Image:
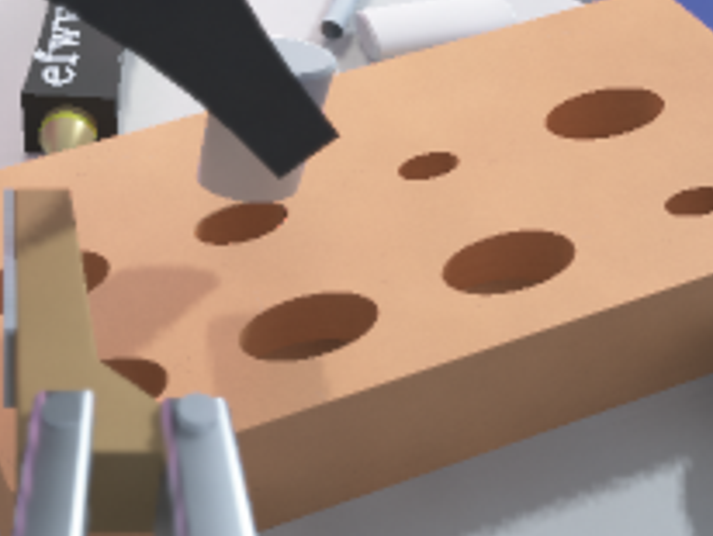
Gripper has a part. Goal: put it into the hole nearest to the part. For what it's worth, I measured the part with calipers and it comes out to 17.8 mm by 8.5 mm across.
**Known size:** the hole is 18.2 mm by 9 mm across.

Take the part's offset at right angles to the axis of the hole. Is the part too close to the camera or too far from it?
Too close
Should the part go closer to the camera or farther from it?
Farther
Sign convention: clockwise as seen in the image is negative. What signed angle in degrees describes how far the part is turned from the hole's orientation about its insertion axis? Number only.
-26.8
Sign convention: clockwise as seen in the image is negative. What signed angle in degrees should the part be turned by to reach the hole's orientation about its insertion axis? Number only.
26.8
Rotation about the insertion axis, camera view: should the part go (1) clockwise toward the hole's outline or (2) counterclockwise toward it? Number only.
2
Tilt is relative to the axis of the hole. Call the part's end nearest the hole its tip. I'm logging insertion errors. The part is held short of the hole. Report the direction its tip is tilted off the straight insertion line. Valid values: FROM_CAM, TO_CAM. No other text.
FROM_CAM
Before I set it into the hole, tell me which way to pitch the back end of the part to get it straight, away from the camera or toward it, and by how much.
Away from the camera by 11.7°
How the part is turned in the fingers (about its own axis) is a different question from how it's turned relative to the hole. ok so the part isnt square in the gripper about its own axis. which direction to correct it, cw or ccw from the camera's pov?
ccw
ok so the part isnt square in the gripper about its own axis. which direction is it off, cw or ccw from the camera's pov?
cw
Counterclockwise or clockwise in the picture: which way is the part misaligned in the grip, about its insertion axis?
clockwise
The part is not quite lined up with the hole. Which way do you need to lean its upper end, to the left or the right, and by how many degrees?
To the left, 4.7°
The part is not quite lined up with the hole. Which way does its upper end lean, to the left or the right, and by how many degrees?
To the right, 4.7°
